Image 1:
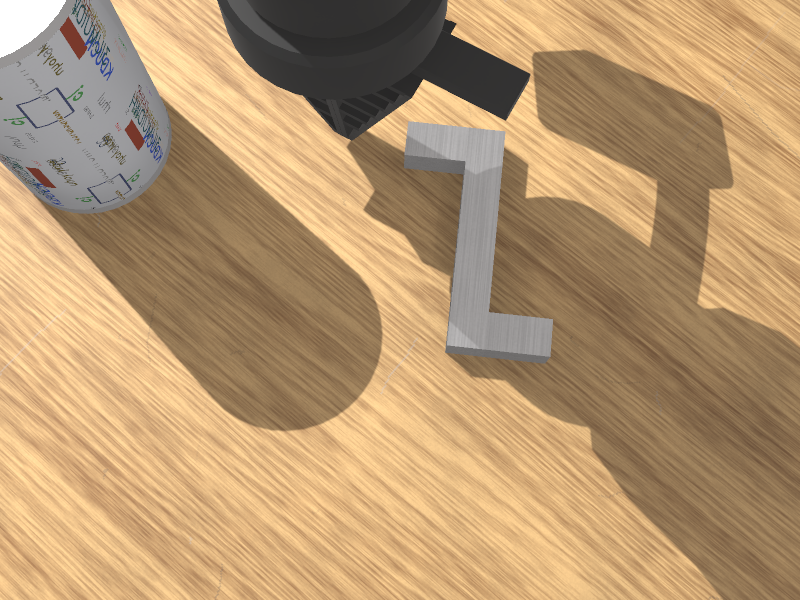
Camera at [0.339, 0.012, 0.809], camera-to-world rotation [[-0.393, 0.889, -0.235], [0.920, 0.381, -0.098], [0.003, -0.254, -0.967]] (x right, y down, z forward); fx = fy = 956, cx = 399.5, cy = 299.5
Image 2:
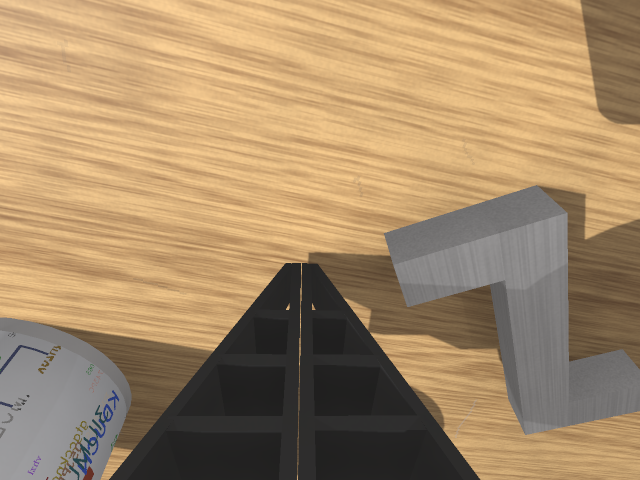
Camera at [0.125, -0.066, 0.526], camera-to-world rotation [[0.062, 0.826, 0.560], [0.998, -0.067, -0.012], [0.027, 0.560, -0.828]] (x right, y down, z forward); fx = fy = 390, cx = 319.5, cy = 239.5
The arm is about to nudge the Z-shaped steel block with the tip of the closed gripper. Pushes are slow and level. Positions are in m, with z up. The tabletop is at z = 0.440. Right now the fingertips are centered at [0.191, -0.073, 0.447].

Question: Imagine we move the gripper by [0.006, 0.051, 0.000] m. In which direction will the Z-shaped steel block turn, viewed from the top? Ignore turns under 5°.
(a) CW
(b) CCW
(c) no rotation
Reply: a

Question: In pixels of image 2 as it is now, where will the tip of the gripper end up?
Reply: [491, 284]

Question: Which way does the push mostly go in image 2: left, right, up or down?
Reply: right
